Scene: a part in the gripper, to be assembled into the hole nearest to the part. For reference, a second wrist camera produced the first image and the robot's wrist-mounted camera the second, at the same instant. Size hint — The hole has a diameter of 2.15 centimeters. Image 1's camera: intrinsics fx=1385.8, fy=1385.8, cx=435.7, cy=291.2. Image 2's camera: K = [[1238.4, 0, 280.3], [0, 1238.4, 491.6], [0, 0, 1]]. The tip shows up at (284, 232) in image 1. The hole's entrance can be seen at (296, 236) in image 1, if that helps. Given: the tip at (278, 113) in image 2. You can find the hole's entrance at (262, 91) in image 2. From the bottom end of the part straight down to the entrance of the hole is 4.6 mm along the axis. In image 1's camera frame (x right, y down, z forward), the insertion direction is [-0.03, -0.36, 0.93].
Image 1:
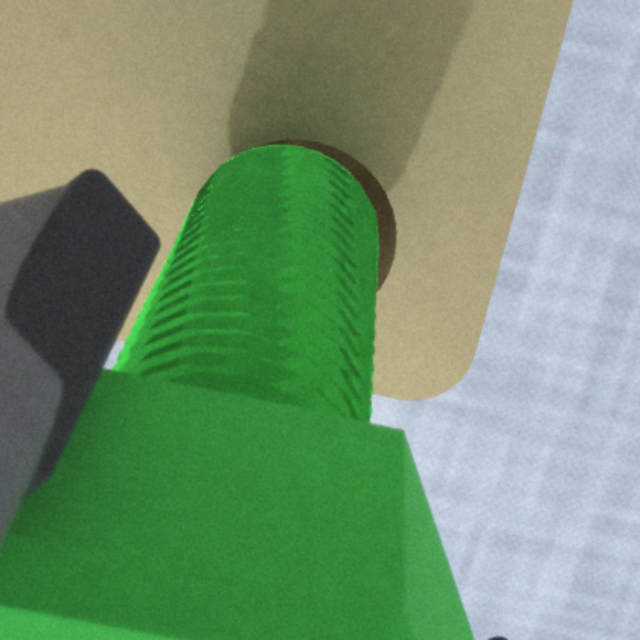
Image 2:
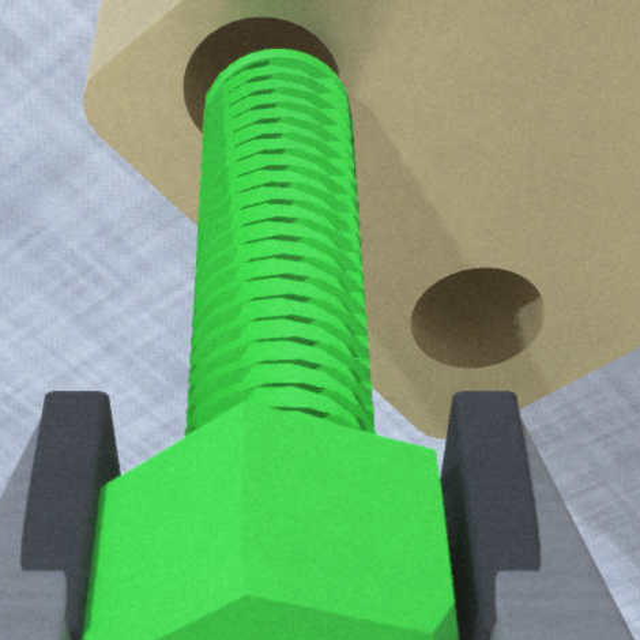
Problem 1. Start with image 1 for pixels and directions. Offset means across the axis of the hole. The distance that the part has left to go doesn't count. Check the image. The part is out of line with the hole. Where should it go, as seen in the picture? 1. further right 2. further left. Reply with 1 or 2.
1
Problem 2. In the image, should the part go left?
No
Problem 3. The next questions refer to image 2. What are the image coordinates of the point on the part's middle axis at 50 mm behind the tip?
(279, 375)
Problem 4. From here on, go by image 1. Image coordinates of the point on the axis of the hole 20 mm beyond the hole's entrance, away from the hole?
(282, 305)
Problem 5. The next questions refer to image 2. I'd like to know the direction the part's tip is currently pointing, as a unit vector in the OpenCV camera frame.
[0.00, -0.76, 0.65]
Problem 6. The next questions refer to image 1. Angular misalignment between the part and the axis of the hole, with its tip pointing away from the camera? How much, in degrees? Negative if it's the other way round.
0.1
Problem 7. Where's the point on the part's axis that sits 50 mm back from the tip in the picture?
(227, 460)
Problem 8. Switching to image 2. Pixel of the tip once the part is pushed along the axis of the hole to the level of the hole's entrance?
(278, 94)
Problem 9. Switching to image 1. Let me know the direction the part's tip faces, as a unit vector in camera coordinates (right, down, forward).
[-0.02, -0.36, 0.93]
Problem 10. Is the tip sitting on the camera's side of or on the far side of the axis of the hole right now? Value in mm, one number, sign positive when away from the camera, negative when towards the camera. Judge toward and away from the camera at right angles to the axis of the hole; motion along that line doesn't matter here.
-1.7
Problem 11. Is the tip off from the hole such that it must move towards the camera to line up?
no
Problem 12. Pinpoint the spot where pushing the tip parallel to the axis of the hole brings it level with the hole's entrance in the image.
(287, 219)
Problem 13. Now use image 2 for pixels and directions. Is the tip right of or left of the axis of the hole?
right
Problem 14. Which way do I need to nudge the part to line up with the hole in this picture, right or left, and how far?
Left, 2.2 mm
